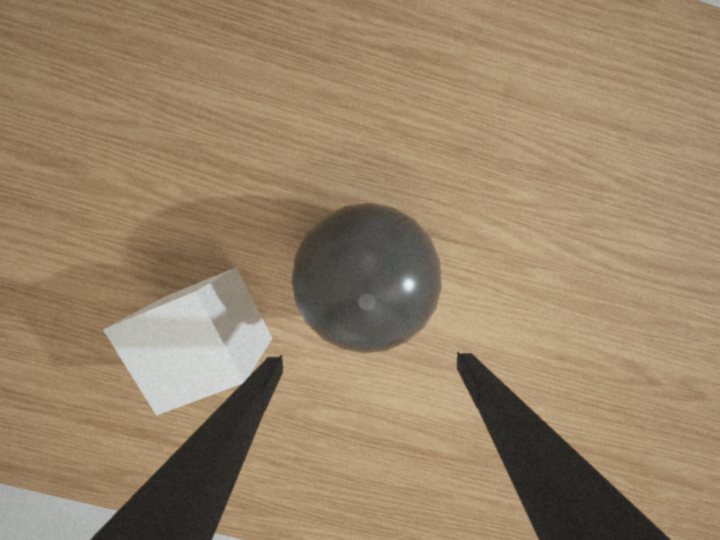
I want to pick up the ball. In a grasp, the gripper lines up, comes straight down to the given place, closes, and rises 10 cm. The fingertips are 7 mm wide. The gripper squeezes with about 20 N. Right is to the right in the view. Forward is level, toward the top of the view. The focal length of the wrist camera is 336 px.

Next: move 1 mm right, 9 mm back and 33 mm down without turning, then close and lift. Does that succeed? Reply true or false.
false

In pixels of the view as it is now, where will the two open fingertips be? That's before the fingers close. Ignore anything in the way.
(302, 346) and (438, 344)
